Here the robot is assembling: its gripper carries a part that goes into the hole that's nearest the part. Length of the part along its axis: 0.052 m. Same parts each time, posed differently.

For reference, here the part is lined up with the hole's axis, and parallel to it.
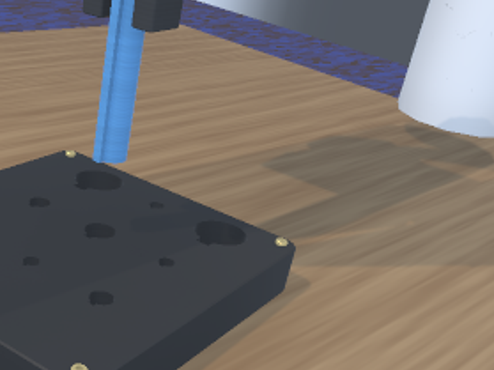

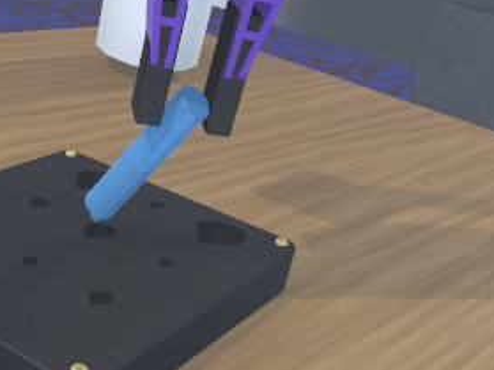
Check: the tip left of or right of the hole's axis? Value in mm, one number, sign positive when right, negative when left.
-1.5
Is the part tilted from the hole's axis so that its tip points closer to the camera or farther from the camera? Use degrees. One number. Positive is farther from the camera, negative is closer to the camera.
20
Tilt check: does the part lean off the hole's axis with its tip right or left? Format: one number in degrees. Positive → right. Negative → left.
-27

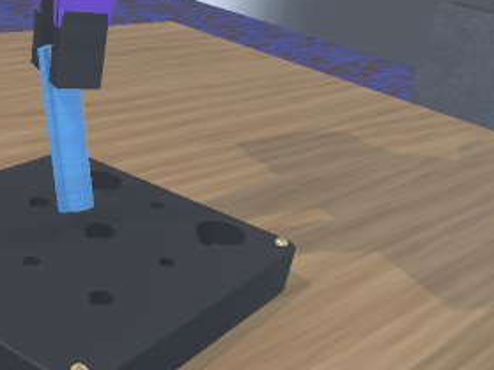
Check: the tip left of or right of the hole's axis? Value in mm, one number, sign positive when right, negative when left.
-8.5
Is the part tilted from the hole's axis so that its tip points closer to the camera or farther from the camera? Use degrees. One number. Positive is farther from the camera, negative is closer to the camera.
-8
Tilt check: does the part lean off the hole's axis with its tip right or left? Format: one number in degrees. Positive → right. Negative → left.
13

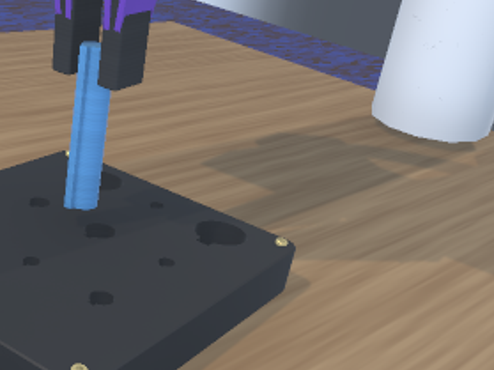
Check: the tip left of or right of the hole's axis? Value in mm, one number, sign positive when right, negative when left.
-7.5
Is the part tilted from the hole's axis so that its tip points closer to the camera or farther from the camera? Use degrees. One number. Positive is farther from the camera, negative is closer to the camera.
-4
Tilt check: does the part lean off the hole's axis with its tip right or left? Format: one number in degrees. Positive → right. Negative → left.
0
